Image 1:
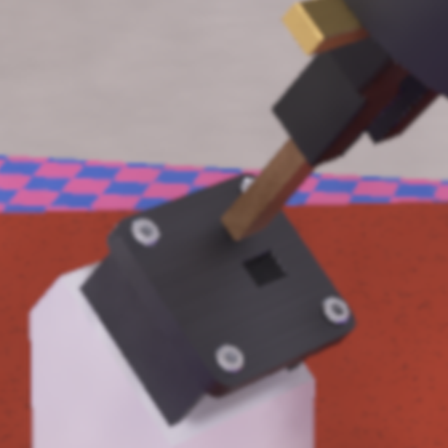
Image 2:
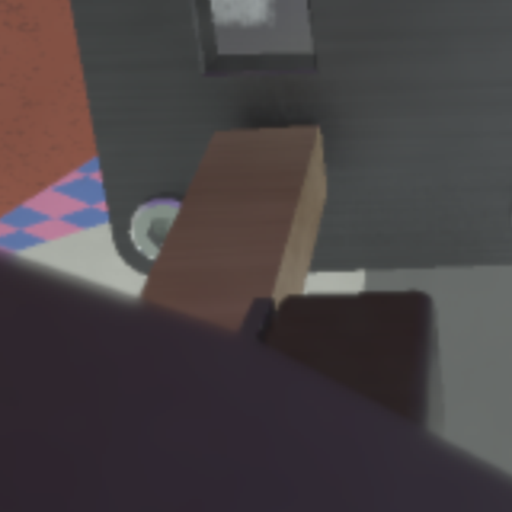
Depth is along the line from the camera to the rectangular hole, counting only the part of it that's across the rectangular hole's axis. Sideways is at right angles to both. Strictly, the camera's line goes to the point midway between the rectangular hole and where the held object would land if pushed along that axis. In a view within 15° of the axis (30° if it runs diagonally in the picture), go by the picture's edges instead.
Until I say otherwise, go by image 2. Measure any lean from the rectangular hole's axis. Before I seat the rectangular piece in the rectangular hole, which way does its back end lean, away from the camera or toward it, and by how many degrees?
Toward the camera, by 2 degrees.

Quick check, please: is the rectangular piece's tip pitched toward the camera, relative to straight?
No

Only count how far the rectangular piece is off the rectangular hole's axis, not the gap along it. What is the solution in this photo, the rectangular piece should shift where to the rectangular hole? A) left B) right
A

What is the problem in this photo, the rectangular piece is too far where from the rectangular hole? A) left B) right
B

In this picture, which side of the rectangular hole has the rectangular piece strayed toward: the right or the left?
It has strayed toward the right.

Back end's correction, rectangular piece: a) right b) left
b

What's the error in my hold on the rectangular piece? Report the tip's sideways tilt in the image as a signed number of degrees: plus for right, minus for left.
-3°

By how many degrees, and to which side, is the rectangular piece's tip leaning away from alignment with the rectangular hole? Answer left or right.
3 degrees, left

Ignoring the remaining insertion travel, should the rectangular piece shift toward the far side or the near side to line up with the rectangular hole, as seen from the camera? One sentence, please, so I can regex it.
It should shift toward the near side.

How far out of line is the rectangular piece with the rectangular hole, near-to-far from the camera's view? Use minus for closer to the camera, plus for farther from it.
+9 mm
